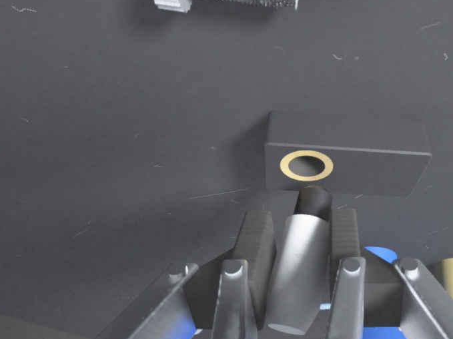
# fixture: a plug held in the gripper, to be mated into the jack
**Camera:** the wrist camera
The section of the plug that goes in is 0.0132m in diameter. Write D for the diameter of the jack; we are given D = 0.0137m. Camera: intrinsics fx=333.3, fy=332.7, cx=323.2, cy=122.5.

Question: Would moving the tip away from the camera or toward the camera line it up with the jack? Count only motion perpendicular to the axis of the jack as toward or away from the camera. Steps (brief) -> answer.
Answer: Tip at [316, 191], jack at [306, 166]
Gap along the axis ≈ 4.6 mm
Pushed straight in, it lands at [316, 181]
Its miss has a component of 14.9 px away from the camera
Scale that way ≈ 1.47 px/mm
Offset = 14.9 / 1.47 = 10.1 mm
Answer: toward
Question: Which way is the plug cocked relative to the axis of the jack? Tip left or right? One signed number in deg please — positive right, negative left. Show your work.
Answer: Tip at [316, 191]
30 mm back along its center line: [299, 272]
If it were straight, that would be at [315, 273]
The difference has a component of 16.5 px left
At about 3.1 px/mm, that's 16.5 / 3.1 = 5.3 mm
Its back end leans asin(5.3 / 30) = 10° that way, so its tip points right
Answer: +10
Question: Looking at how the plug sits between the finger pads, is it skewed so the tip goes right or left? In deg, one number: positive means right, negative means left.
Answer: +10
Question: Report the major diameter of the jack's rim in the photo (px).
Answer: 37 px
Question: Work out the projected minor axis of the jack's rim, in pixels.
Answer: 21 px
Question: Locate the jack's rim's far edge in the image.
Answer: [306, 176]
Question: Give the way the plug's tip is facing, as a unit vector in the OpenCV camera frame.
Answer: [0.18, -0.74, 0.65]
